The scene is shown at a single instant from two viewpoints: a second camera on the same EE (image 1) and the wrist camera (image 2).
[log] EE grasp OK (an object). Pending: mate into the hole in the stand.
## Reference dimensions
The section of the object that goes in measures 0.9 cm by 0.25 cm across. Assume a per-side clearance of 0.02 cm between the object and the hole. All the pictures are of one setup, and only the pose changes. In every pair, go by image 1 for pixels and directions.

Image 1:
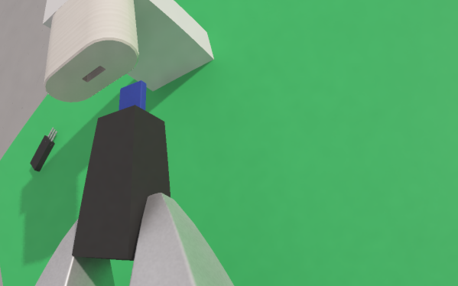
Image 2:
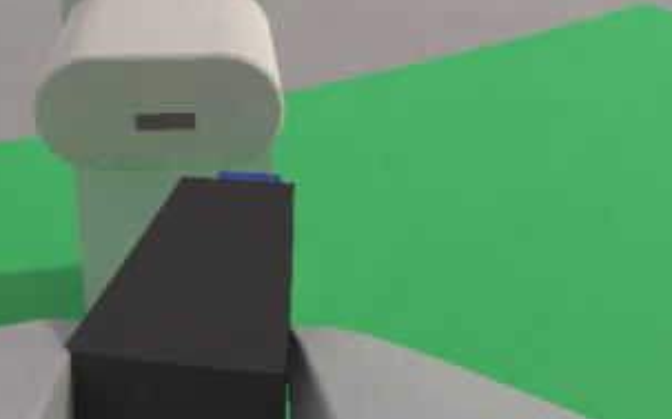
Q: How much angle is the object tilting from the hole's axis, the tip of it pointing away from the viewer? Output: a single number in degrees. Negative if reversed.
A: -9
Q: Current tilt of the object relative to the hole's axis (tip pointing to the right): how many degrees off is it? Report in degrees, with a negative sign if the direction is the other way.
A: 5
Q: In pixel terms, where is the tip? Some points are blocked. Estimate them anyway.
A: [133, 85]
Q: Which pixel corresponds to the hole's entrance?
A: [93, 74]

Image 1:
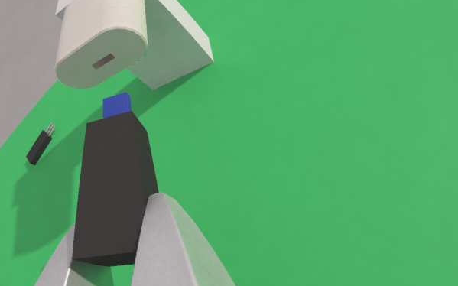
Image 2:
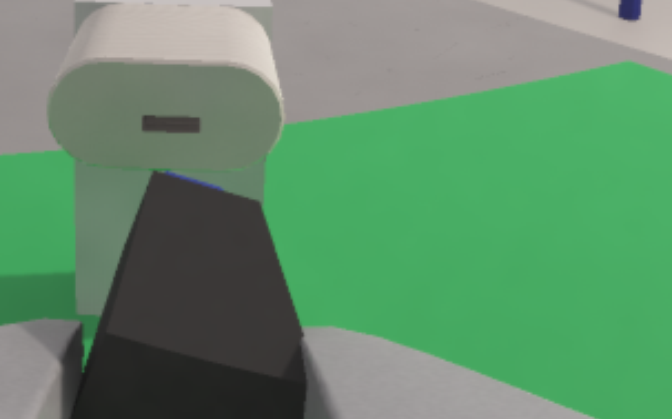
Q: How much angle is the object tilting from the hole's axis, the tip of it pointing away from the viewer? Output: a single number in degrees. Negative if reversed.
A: -3
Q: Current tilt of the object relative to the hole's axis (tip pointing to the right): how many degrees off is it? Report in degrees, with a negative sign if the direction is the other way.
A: -3
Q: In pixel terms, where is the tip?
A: [116, 97]
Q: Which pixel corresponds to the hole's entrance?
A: [103, 61]

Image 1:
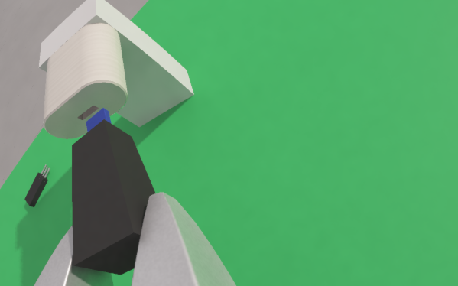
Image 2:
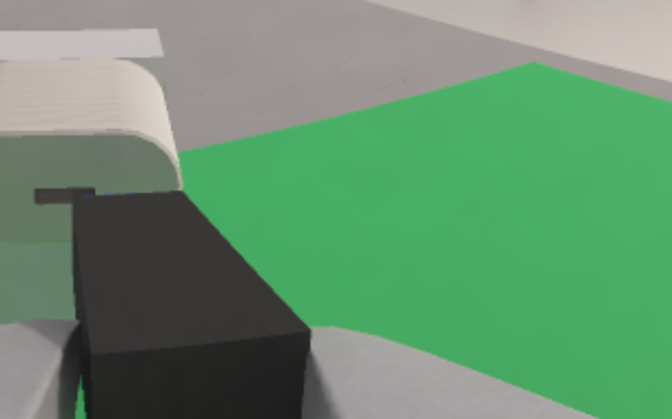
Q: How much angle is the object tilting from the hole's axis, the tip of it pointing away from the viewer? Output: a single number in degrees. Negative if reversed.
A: 5
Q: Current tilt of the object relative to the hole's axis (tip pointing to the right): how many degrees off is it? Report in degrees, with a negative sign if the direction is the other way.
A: -6
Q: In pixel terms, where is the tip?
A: [96, 116]
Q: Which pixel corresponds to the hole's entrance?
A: [87, 112]

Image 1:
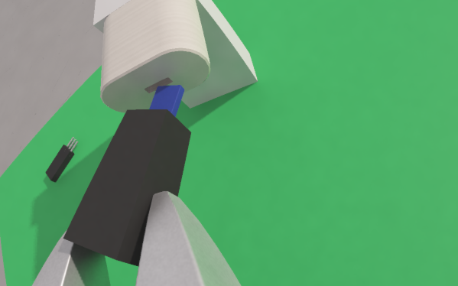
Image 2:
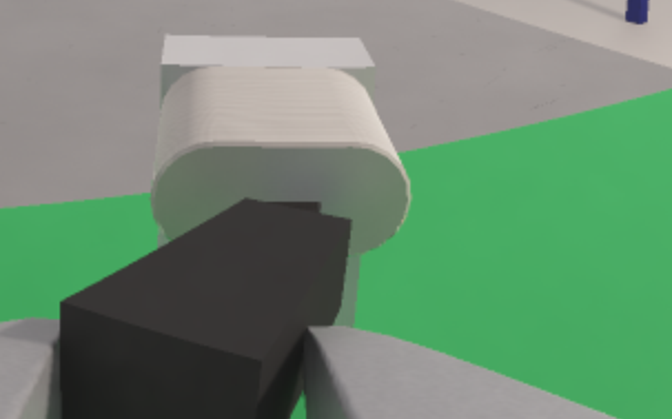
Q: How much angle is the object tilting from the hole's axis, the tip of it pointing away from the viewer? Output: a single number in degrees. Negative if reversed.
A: -12
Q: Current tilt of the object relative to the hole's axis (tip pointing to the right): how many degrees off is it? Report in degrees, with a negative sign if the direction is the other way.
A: 22
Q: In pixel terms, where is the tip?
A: [171, 87]
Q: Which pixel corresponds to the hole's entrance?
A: [158, 85]
